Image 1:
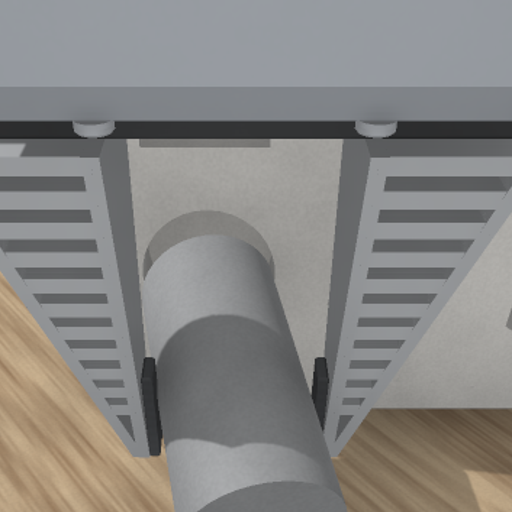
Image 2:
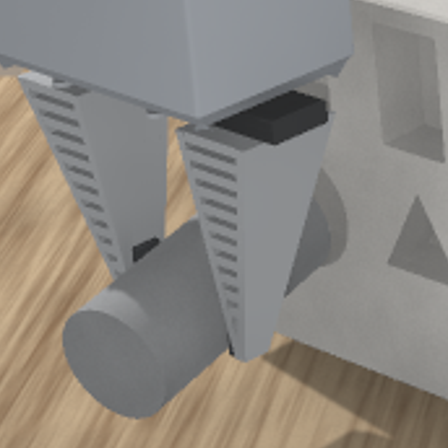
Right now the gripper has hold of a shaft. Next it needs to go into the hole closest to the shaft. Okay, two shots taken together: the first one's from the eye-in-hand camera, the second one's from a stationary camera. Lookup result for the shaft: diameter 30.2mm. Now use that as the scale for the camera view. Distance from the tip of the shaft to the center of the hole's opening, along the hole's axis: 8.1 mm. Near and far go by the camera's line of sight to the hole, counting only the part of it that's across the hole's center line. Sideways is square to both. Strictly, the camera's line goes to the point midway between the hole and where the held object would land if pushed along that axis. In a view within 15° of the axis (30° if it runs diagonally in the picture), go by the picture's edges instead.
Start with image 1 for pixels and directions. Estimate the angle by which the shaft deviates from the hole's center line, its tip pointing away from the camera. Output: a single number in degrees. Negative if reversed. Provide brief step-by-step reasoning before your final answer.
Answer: If it were straight, the shaft would be seen about 31° from end-on
It's seen about 39° from end-on
Its rear end leans 39 - 31 = 8° away from the camera, so its tip points toward the camera
=> -8
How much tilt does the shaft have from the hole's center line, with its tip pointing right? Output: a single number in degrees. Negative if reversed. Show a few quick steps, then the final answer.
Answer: Tip at (208, 294)
50 mm back along its center line: (248, 465)
If it were straight, that would be at (201, 443)
The difference has a component of 49.3 px right
At about 5.41 px/mm, that's 49.3 / 5.41 = 9.1 mm
Its rear end leans asin(9.1 / 50) = 10° that way, so its tip points left
=> -10
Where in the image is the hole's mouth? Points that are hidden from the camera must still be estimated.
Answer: (209, 275)
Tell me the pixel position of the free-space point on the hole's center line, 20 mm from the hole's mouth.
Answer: (206, 323)
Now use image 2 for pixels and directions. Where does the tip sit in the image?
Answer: (281, 220)
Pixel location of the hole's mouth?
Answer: (305, 209)
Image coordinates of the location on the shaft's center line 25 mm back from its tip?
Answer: (220, 273)
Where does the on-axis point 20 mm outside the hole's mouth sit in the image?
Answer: (245, 237)
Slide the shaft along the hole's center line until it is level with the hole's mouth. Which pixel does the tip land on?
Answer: (305, 209)
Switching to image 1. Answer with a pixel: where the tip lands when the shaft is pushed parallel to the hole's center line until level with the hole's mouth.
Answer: (209, 275)
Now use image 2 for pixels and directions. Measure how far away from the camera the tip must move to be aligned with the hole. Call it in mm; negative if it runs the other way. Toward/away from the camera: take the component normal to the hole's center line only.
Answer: 0.1
